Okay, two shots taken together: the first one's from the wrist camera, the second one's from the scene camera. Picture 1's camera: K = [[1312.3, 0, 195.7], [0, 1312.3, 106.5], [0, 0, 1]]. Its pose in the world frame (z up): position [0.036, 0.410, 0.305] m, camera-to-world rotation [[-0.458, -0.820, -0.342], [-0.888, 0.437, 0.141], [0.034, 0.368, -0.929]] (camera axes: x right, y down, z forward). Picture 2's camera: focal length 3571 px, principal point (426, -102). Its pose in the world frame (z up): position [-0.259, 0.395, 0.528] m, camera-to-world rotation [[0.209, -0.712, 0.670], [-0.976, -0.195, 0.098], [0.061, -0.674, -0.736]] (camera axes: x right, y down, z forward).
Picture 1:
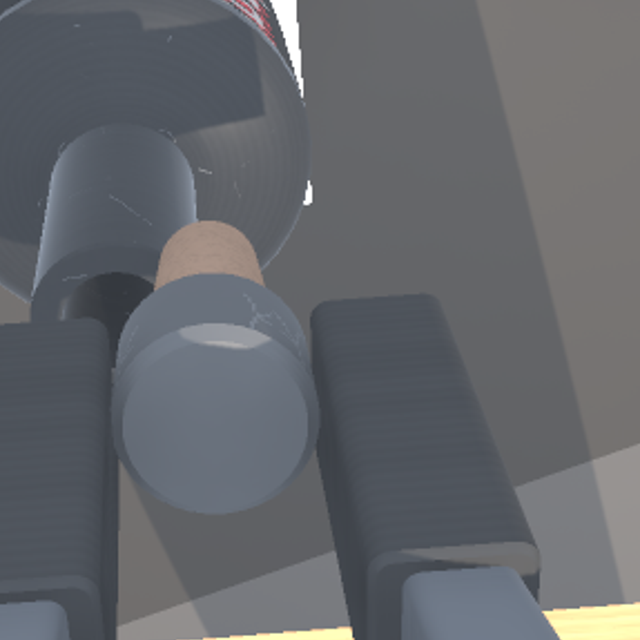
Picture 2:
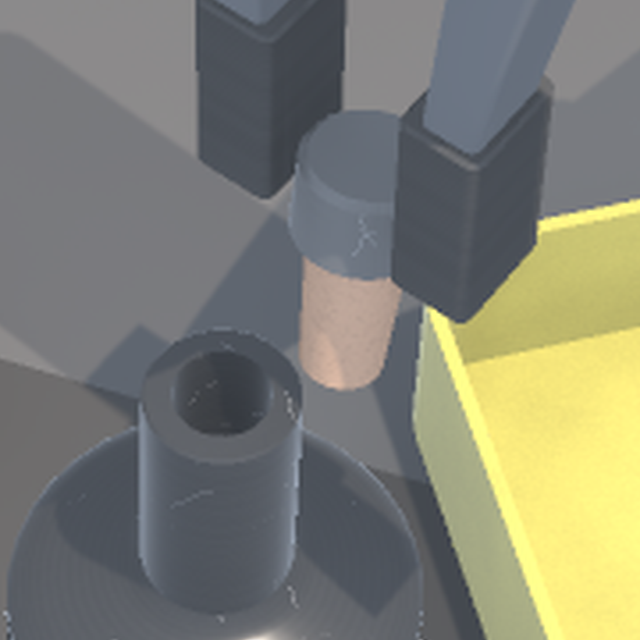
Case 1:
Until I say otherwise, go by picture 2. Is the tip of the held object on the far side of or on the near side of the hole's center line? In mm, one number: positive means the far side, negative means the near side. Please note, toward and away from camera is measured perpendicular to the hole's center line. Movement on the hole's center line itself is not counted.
2
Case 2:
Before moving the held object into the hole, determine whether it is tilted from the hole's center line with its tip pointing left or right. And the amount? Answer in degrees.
left, 3.1°
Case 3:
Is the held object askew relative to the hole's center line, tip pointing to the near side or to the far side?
near side
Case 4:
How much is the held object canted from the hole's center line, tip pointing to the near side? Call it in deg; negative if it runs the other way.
6.4
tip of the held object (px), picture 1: (208, 266)
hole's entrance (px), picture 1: (117, 320)
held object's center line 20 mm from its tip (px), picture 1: (212, 352)
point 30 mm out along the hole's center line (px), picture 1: (109, 501)
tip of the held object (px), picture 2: (341, 356)
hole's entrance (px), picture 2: (222, 393)
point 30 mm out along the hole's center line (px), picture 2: (227, 237)
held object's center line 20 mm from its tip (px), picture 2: (359, 237)
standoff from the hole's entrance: 6 mm
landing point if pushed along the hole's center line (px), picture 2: (339, 387)
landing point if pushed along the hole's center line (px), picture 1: (205, 238)
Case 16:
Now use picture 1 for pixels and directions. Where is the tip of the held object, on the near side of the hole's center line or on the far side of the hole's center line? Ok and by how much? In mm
near side, 10 mm
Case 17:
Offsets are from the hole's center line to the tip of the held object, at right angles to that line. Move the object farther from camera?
Yes
